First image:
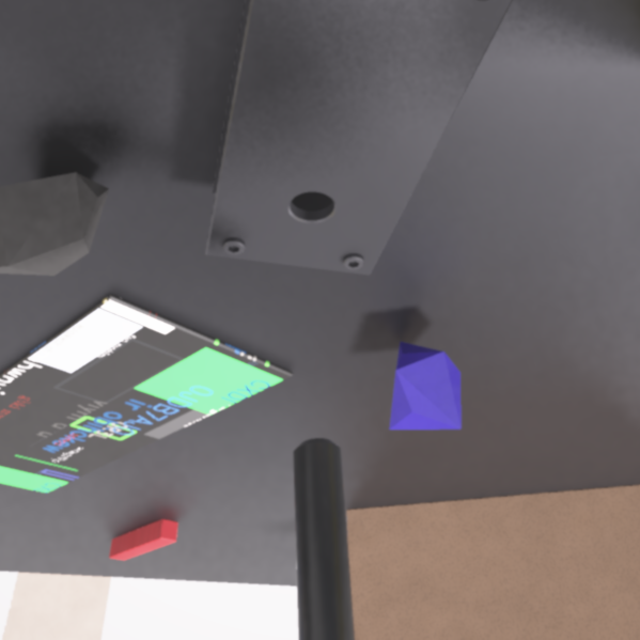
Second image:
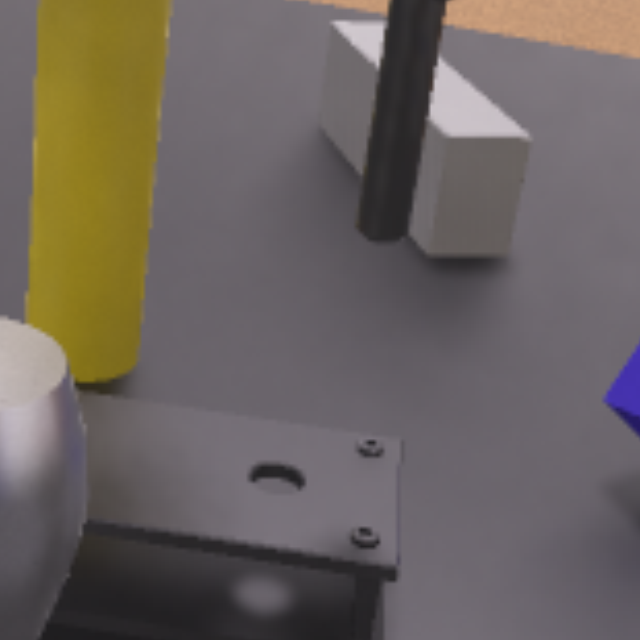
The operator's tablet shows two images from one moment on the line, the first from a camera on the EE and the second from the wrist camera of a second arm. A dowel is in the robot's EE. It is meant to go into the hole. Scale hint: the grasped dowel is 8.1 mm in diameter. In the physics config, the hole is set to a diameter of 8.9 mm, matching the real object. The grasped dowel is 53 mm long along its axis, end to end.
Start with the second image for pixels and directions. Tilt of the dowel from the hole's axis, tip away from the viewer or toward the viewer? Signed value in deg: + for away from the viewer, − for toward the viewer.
-2
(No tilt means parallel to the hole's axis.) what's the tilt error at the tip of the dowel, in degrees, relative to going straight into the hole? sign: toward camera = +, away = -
+2°
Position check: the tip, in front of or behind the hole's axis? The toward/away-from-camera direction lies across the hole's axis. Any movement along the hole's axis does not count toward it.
behind
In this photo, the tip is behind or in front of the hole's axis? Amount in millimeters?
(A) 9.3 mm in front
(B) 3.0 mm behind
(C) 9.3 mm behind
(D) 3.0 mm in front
B
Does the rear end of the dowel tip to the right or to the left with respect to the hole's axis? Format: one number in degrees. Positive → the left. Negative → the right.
0
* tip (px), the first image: [316, 444]
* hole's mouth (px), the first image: [312, 208]
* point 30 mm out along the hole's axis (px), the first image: [313, 342]
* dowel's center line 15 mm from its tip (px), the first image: [321, 539]
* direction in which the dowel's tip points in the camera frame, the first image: [-0.07, -0.79, 0.61]
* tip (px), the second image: [380, 236]
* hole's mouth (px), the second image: [277, 477]
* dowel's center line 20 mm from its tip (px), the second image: [400, 109]
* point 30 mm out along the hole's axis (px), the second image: [299, 313]
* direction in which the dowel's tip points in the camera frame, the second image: [-0.10, 0.91, 0.40]
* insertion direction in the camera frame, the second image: [-0.10, 0.90, 0.43]
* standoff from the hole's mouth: 43.3 mm
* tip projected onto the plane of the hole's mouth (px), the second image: [342, 478]
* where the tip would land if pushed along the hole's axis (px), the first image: [314, 241]
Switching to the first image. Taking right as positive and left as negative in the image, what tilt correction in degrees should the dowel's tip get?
2°
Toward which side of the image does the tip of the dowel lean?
Left
